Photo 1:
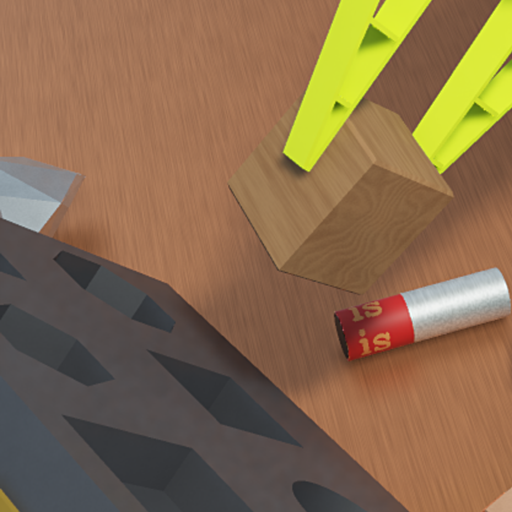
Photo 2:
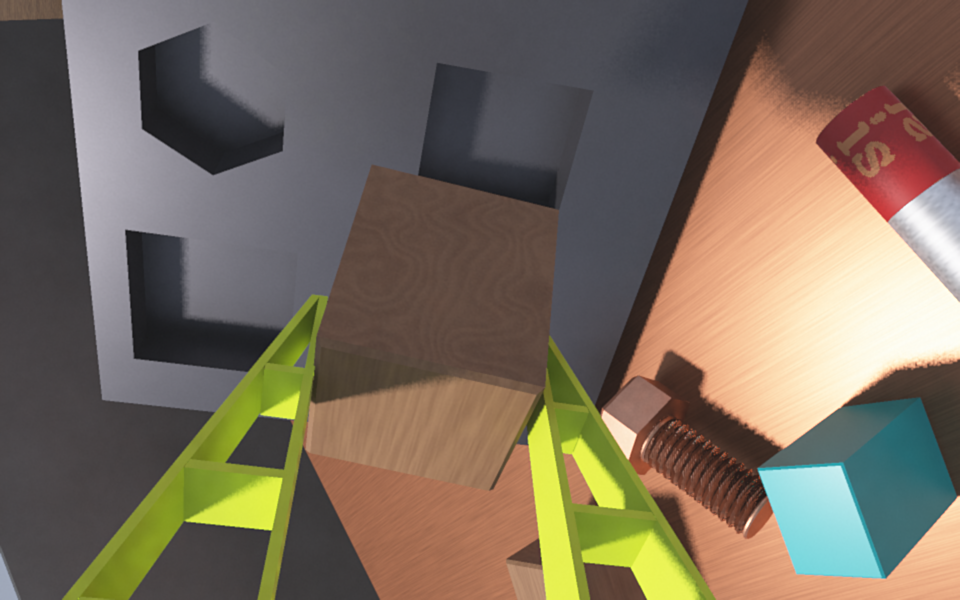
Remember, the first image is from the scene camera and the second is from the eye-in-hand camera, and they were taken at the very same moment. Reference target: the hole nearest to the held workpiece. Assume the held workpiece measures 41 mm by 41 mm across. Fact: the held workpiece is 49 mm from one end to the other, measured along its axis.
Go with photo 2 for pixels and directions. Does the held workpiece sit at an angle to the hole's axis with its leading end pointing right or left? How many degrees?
10° right
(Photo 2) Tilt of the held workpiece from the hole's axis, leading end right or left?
Right
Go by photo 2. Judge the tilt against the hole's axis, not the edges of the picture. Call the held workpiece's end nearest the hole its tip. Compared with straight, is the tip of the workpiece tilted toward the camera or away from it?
The tip is tilted 13° toward the camera.
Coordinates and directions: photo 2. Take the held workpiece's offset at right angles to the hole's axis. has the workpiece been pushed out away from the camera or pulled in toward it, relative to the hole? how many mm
pulled in toward the camera, 5 mm
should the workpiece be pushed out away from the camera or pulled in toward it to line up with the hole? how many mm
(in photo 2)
pushed out away from the camera, 5 mm
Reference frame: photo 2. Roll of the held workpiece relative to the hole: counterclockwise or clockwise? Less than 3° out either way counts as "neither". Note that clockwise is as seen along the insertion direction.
neither
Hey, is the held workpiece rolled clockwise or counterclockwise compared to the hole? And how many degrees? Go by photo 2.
2° clockwise
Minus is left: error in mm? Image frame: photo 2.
-15 mm
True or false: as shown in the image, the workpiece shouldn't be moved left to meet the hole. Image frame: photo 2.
True
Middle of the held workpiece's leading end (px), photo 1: [293, 241]
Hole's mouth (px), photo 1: [225, 399]
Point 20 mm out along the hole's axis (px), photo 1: [257, 352]
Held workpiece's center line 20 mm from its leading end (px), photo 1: [331, 199]
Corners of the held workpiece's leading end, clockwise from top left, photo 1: [229, 188], [308, 215], [356, 294], [277, 270]
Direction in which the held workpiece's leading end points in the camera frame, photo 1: [-0.65, 0.66, 0.37]
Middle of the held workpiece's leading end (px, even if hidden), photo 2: [449, 248]
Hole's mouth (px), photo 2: [499, 150]
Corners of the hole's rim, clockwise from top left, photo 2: [436, 62], [593, 90], [554, 226], [412, 204]
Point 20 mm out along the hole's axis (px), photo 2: [504, 180]
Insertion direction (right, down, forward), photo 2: [-0.05, -0.58, 0.81]
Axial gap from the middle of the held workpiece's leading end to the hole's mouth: 60 mm
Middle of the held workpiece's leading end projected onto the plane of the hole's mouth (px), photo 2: [446, 139]
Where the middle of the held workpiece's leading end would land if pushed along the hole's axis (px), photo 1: [194, 388]
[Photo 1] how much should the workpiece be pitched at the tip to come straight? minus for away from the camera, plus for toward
+15°
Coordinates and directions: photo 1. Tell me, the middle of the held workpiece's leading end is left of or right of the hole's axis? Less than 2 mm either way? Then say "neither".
Left
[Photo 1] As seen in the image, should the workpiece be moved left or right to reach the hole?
Right
